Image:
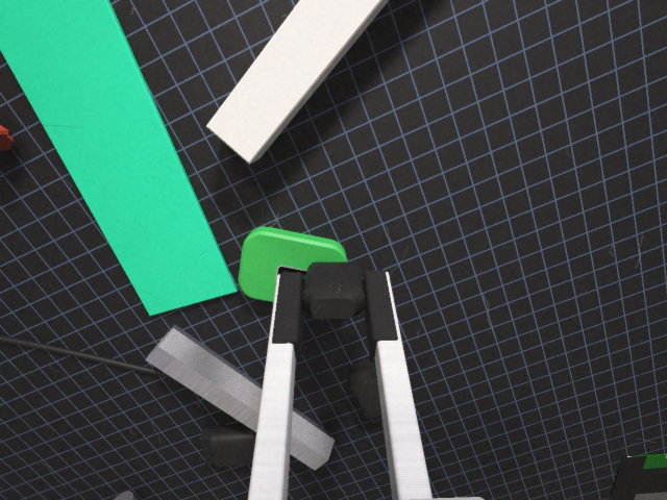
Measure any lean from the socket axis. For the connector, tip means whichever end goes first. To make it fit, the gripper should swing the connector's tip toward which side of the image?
Left

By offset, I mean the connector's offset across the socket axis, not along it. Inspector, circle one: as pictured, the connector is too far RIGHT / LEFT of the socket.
Right

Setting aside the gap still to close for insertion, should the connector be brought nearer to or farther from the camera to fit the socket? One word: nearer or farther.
farther

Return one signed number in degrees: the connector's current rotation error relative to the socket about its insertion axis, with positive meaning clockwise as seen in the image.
-13.3

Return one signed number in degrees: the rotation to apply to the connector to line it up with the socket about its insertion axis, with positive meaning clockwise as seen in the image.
13.3

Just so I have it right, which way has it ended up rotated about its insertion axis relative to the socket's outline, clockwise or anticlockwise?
Anticlockwise
